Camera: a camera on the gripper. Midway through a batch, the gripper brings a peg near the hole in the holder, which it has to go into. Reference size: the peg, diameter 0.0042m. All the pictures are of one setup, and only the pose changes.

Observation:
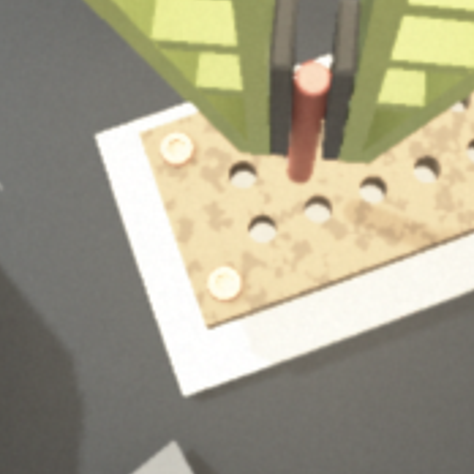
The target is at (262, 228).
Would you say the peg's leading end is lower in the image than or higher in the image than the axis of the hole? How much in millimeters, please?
6.6 mm higher
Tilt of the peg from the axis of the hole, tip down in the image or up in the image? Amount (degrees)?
2 deg up
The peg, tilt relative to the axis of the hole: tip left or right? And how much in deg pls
1 deg left
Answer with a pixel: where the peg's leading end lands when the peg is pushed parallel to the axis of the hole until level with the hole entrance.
(298, 190)
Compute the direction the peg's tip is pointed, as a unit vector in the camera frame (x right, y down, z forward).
[-0.04, 0.24, 0.97]

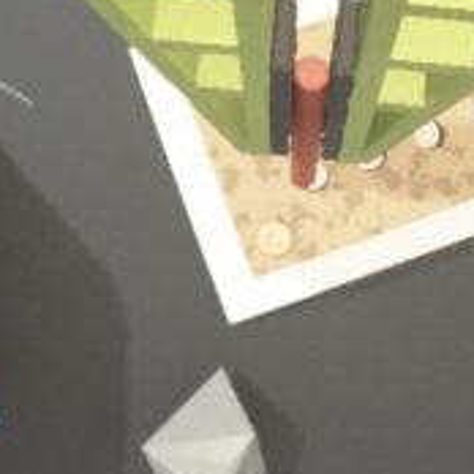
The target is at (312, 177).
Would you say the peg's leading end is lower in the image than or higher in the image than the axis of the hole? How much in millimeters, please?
0.2 mm higher
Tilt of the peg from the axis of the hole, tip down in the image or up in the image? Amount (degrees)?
17 deg down
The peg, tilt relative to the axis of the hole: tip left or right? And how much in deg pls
1 deg left
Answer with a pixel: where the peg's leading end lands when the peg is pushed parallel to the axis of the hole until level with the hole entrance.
(302, 176)
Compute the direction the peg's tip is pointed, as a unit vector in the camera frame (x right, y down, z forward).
[-0.03, 0.27, 0.96]

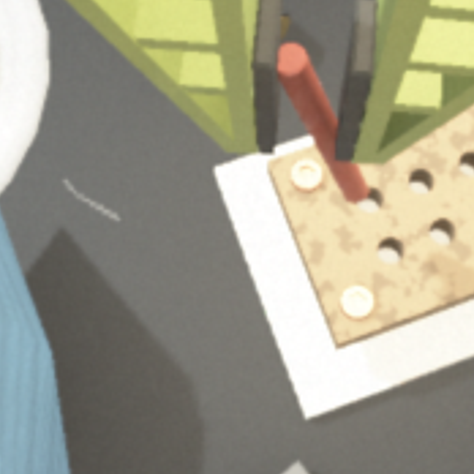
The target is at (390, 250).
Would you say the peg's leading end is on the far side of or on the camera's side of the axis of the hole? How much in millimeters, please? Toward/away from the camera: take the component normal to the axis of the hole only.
1.0 mm to the far side
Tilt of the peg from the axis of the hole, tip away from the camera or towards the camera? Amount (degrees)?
4 deg away
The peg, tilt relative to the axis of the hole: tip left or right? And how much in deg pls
13 deg right
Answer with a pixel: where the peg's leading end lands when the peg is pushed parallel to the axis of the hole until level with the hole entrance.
(346, 230)
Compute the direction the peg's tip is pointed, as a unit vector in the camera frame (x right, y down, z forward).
[0.20, 0.35, 0.91]

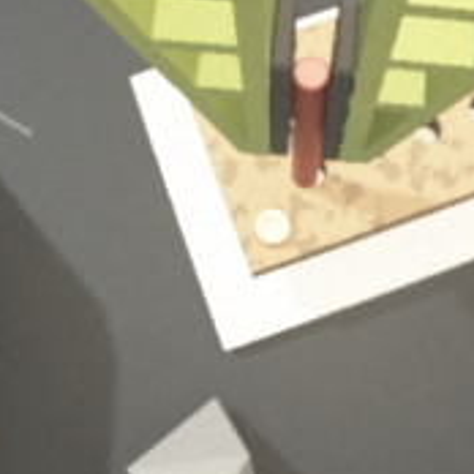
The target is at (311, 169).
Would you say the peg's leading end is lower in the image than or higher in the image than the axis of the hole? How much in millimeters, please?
1.2 mm lower
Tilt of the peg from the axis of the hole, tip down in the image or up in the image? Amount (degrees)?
0 deg
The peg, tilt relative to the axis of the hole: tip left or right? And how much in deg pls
0 deg
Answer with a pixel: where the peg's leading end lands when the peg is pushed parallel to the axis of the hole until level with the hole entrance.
(304, 176)
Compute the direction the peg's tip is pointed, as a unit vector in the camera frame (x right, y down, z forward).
[-0.02, 0.27, 0.96]

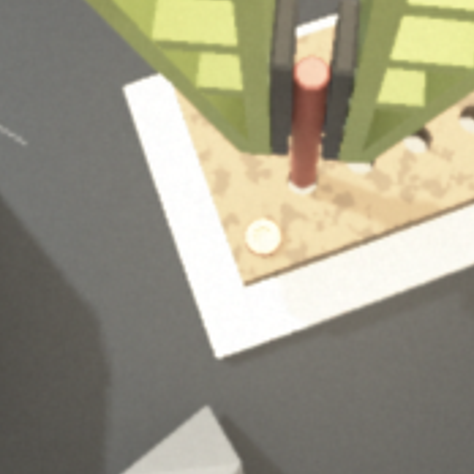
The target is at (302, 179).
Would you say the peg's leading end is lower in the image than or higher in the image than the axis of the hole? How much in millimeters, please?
0.0 mm
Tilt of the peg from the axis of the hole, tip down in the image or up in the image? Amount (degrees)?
0 deg
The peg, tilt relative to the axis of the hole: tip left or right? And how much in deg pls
0 deg
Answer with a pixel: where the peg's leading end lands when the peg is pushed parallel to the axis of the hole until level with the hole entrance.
(302, 179)
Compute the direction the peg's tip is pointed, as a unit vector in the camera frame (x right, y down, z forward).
[-0.03, 0.27, 0.96]

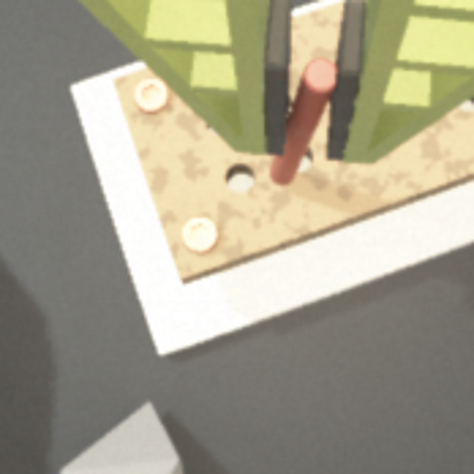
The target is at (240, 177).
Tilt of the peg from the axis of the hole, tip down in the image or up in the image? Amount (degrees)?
1 deg up
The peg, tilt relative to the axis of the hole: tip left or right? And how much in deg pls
5 deg left
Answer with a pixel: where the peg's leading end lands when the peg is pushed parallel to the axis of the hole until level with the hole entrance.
(282, 177)
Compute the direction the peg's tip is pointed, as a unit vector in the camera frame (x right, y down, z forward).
[-0.12, 0.25, 0.96]

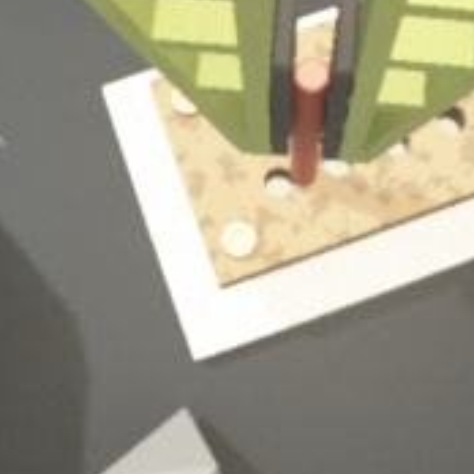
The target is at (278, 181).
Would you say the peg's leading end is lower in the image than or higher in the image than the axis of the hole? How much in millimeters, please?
0.9 mm higher
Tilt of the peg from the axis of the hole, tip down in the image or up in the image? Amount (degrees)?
0 deg
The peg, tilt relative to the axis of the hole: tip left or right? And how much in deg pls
0 deg
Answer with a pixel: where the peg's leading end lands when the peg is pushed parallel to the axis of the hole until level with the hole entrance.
(303, 176)
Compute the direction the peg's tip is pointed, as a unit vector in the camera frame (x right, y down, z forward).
[-0.03, 0.26, 0.97]

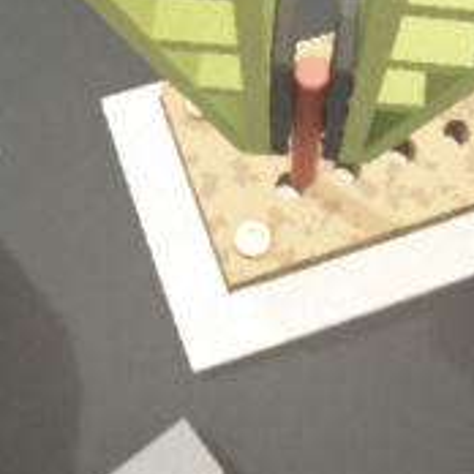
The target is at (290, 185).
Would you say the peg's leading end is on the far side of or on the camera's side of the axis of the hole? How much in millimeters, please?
1.0 mm to the far side
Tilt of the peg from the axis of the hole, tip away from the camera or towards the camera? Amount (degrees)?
8 deg away
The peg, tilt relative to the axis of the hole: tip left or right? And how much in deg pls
4 deg right
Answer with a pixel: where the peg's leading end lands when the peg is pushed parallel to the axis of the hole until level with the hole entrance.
(300, 182)
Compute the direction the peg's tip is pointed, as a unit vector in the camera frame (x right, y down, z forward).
[-0.03, 0.27, 0.96]
